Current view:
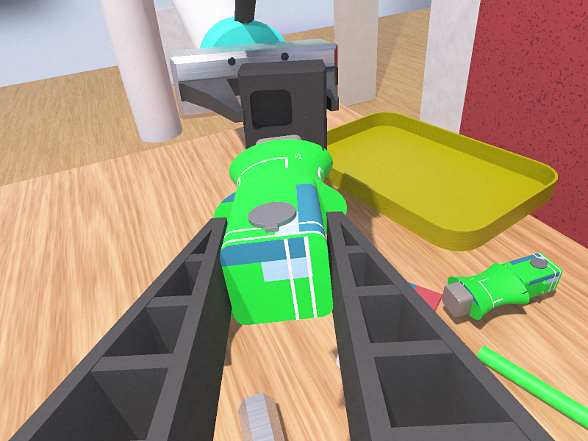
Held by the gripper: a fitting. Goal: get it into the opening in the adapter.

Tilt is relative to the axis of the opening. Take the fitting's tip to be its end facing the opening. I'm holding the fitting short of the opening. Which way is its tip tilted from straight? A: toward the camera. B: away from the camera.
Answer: B
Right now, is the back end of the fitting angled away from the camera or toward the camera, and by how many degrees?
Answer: Toward the camera, 2 degrees
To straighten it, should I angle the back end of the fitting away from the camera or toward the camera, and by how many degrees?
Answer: Away from the camera, 2 degrees
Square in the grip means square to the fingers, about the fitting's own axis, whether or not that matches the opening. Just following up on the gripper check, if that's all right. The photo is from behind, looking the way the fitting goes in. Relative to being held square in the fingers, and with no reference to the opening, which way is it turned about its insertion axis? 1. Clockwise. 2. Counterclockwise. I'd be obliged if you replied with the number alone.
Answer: 2
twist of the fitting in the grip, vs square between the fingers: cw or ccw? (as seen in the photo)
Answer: ccw
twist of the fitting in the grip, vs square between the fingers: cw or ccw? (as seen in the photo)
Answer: ccw
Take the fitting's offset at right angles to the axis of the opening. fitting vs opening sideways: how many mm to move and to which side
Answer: 5.1 mm, left
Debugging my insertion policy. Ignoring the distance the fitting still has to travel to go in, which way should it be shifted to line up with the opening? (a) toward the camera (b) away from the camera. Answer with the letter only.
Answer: a
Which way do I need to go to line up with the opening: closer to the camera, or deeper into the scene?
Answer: Closer to the camera.
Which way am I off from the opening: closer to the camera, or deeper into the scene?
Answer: Deeper into the scene.
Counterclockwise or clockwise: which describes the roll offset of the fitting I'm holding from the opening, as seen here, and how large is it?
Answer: Counterclockwise, 4°.
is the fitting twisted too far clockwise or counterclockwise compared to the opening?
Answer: counterclockwise
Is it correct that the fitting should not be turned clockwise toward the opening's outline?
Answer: No
